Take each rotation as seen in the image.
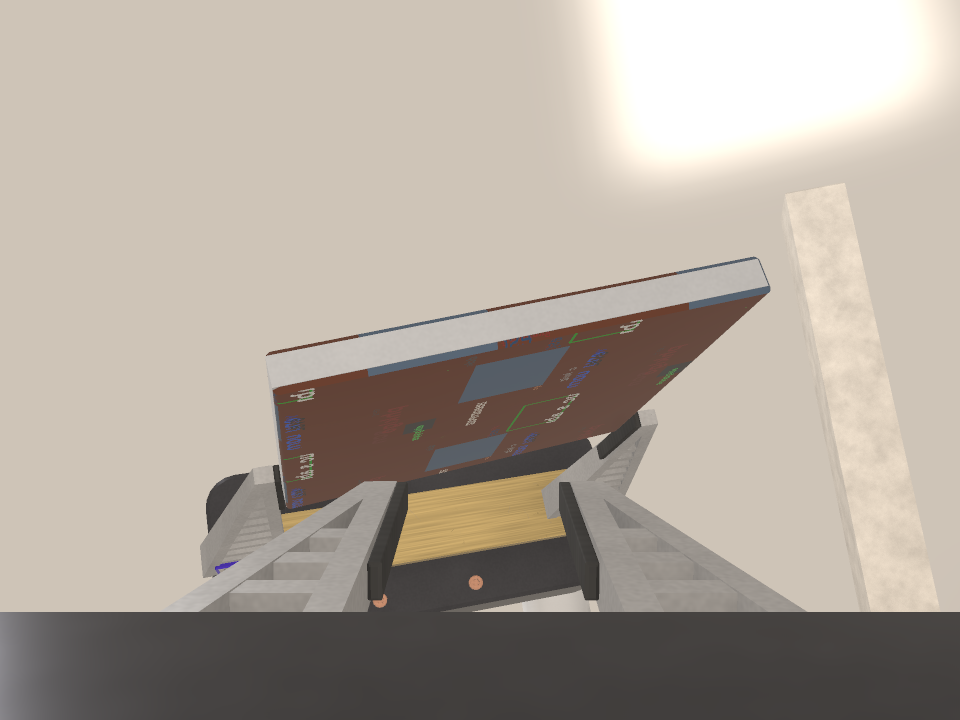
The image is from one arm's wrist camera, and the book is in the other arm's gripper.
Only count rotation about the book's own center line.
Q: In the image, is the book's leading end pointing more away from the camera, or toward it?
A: Toward

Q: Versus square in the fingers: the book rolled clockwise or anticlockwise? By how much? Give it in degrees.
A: Anticlockwise, 5°

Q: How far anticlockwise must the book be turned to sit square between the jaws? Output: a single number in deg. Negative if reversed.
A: -5
